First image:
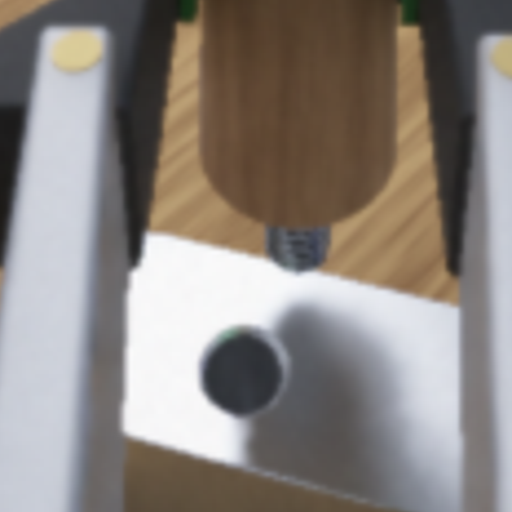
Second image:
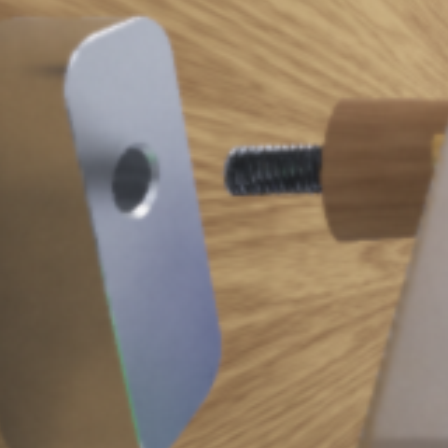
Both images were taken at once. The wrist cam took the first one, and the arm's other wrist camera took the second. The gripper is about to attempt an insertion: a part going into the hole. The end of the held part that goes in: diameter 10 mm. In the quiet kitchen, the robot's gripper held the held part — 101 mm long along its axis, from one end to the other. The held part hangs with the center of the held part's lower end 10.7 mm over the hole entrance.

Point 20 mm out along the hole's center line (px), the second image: (243, 180)
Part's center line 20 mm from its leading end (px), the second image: (333, 168)
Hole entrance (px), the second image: (137, 180)
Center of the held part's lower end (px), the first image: (297, 246)

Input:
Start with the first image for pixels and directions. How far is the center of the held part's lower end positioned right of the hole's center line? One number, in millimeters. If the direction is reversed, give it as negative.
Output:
8

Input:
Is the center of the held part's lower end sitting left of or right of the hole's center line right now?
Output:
Right
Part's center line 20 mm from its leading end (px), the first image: (298, 153)
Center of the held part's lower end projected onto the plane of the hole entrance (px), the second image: (182, 171)
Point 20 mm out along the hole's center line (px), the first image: (238, 285)
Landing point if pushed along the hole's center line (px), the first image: (297, 290)
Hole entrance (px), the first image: (242, 369)

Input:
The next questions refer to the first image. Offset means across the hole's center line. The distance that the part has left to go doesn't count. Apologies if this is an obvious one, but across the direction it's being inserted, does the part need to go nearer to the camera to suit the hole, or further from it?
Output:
nearer

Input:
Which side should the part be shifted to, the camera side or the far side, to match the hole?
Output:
The camera side, 12 mm.
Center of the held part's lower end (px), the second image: (234, 171)

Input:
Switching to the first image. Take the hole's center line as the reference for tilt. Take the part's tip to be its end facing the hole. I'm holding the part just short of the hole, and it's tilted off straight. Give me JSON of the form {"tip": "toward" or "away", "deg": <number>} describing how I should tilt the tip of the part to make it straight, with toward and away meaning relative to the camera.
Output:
{"tip": "away", "deg": 2.2}

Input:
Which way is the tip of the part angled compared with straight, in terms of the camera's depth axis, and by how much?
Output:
Toward the camera, 2.2°

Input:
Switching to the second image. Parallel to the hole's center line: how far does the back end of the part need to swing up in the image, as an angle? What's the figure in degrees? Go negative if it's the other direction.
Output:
-1.2
